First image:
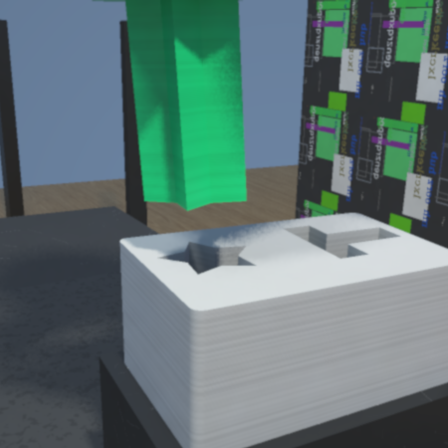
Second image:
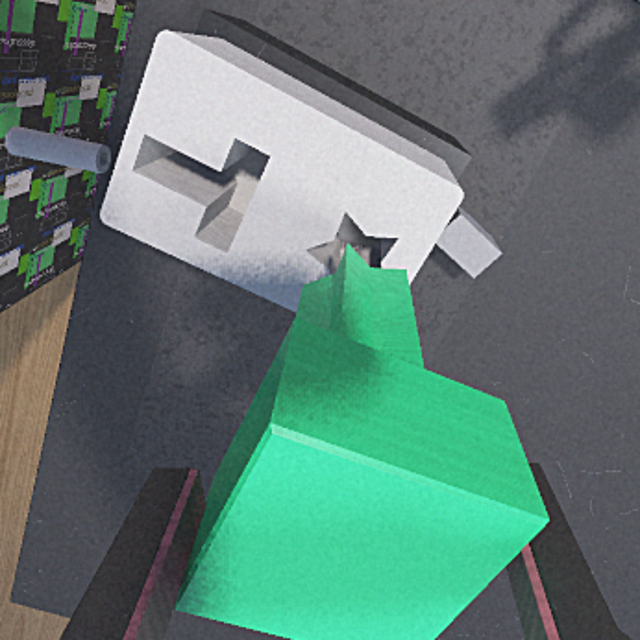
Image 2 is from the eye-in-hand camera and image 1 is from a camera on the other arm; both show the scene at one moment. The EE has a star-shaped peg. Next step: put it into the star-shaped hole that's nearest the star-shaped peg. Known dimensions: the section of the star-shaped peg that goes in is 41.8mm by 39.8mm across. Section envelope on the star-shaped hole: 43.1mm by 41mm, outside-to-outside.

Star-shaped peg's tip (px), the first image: [198, 197]
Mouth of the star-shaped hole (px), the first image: [209, 256]
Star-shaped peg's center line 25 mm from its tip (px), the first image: [194, 136]
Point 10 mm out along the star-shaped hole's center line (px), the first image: [209, 234]
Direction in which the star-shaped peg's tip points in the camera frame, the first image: [0.02, 0.94, 0.33]
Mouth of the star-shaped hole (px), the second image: [353, 258]
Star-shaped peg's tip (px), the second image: [357, 291]
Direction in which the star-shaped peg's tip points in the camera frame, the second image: [-0.02, -0.43, 0.90]
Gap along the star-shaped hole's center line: 26 mm
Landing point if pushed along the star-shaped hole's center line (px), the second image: [360, 266]
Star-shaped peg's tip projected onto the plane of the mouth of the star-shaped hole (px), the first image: [198, 256]

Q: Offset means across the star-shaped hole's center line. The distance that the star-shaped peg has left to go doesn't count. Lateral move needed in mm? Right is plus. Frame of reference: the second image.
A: -4 mm

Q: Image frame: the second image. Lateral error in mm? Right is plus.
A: 4 mm

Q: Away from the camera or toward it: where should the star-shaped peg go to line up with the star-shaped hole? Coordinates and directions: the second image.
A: Toward it

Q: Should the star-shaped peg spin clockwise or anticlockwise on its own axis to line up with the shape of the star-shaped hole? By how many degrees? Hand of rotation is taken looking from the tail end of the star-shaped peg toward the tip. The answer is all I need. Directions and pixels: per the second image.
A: Clockwise, 1 degree

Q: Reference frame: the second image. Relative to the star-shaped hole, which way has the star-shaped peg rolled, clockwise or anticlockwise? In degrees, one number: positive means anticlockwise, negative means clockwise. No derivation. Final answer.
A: 1

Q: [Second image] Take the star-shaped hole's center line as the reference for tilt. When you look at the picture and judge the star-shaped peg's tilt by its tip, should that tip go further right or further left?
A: The tip should go further right.

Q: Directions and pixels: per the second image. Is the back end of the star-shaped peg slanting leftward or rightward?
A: It slants rightward.

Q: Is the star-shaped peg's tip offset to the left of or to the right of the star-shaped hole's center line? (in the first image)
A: Left

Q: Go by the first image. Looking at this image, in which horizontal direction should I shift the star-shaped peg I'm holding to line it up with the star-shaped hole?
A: To the right.
